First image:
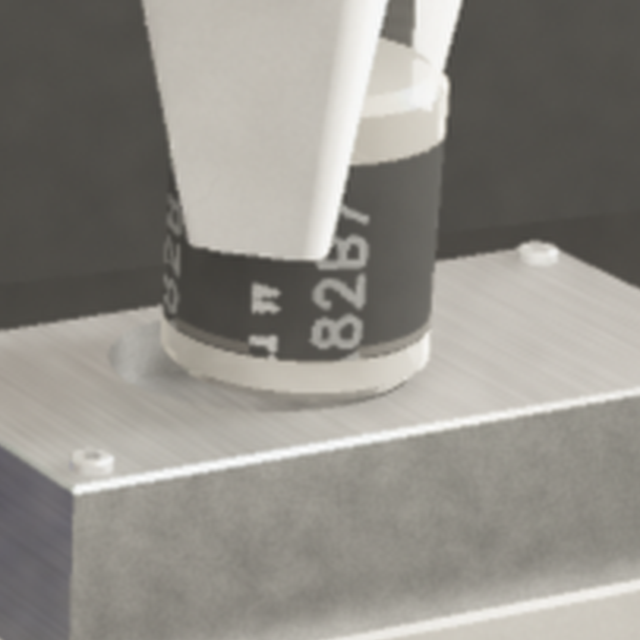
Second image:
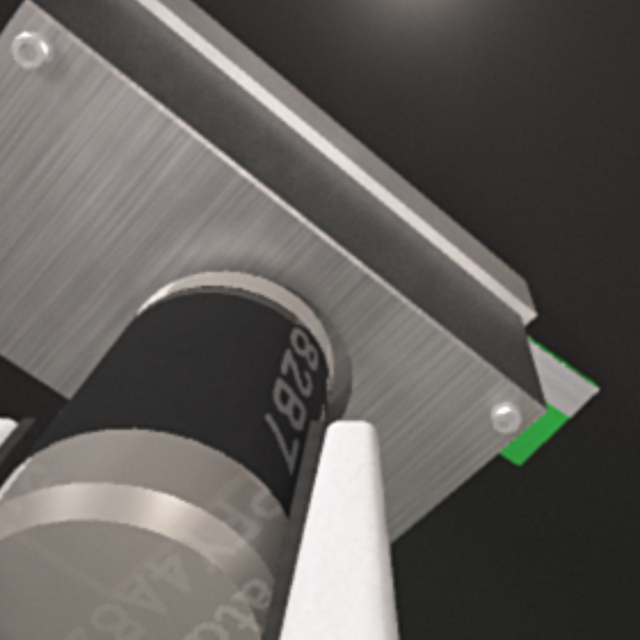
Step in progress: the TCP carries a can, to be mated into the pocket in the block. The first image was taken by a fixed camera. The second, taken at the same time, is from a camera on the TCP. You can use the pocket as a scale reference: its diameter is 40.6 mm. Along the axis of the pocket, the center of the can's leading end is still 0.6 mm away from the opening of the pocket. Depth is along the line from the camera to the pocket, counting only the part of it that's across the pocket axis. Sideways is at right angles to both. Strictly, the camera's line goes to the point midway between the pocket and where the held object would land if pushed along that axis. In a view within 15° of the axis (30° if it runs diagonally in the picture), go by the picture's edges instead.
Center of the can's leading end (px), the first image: (292, 359)
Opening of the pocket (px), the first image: (260, 359)
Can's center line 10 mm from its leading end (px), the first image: (297, 288)
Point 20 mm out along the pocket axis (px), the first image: (265, 216)
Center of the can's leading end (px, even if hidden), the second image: (233, 356)
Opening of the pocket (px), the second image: (238, 375)
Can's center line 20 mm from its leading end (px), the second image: (188, 457)
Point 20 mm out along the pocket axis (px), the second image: (193, 481)
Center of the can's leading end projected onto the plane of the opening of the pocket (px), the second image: (234, 353)
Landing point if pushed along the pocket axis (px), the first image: (292, 363)
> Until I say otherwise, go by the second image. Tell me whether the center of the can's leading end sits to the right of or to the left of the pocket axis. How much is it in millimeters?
2.1 mm left
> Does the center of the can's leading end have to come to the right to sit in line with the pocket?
Yes
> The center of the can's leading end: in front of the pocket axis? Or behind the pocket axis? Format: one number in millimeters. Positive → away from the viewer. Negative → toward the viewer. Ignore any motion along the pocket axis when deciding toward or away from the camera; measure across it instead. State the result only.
-3.9
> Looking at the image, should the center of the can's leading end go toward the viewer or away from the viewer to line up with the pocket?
Away
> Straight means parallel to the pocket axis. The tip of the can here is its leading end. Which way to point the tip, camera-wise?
Toward the camera.
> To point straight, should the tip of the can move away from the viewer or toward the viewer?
toward
